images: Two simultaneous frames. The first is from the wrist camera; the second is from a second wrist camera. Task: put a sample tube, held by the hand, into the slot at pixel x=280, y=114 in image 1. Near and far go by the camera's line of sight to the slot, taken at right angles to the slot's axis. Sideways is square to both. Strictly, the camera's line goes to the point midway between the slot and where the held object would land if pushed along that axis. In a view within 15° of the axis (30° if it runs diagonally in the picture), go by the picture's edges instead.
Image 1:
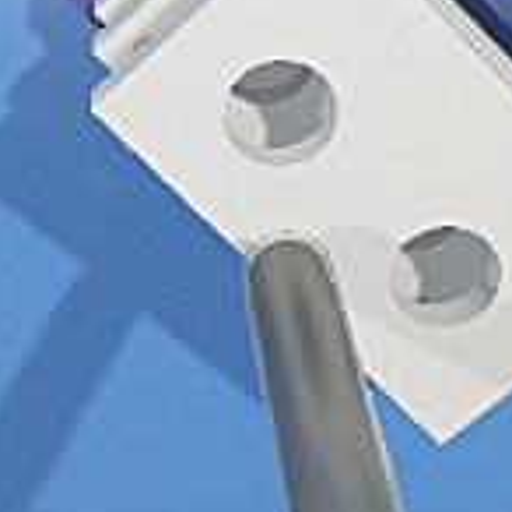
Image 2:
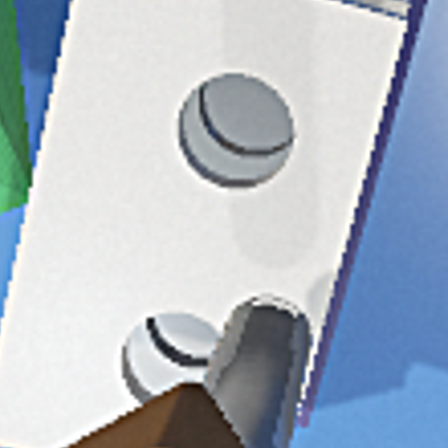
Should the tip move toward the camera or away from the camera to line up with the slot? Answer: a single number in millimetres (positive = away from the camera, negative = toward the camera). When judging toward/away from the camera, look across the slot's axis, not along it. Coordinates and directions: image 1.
-14
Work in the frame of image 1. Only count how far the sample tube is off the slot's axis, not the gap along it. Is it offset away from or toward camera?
Away
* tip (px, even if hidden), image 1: [286, 267]
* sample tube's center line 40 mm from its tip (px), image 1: [333, 475]
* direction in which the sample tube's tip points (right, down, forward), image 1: [0.04, -0.30, 0.95]
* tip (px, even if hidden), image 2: [268, 336]
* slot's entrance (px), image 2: [176, 365]
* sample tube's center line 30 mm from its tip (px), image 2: [242, 421]
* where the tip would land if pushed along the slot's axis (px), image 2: [276, 310]
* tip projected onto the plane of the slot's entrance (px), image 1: [276, 223]
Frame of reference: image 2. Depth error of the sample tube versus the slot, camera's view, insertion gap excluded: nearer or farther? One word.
nearer
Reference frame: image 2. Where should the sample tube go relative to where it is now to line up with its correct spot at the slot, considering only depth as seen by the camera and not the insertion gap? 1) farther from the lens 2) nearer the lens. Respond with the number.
1
